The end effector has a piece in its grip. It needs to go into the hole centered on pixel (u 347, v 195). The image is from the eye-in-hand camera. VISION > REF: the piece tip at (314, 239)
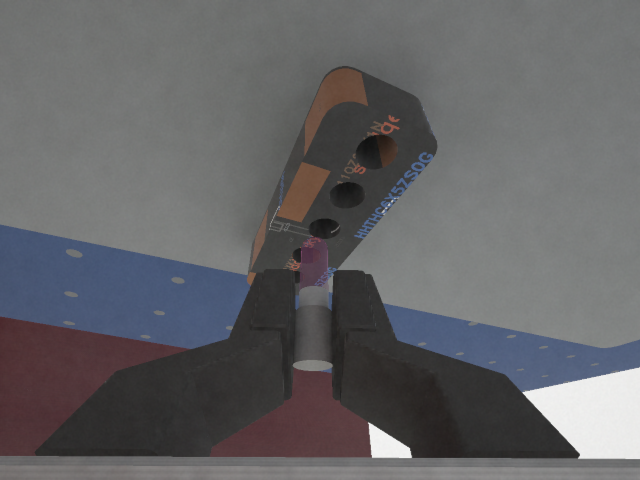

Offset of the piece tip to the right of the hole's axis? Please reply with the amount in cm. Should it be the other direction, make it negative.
-1.1

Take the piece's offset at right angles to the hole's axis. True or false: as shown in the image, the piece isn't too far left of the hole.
False

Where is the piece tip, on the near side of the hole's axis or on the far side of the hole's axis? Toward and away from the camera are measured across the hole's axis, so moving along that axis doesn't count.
Far side

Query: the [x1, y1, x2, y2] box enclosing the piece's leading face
[308, 235, 320, 242]

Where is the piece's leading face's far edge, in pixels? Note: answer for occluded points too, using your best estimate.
(315, 242)

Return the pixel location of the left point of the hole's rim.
(328, 196)

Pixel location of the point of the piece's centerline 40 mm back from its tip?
(312, 364)

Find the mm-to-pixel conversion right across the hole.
3.1

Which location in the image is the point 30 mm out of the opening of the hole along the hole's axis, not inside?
(354, 276)

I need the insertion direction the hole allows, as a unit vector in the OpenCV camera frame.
[-0.02, -0.79, 0.61]

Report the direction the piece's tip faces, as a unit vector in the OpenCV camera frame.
[0.00, -0.81, 0.59]

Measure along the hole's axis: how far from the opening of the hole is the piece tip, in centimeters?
0.9 cm

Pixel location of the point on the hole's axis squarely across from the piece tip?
(349, 215)

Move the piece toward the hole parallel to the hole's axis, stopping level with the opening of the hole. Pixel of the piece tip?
(314, 220)
